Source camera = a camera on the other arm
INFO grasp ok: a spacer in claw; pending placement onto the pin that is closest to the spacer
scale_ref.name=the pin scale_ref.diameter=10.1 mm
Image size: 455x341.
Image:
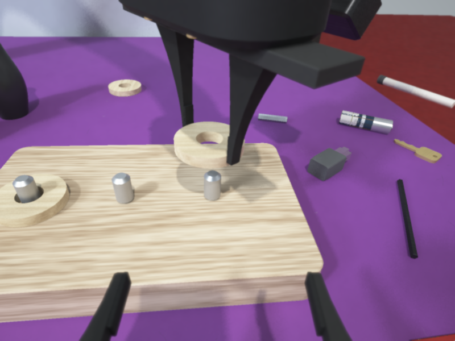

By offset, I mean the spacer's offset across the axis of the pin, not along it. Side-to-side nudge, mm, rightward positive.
2.1 mm

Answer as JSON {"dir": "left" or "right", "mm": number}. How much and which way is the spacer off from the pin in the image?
{"dir": "left", "mm": 2.1}

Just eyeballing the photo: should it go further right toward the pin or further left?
It should go further right.

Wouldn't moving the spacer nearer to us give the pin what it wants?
Yes
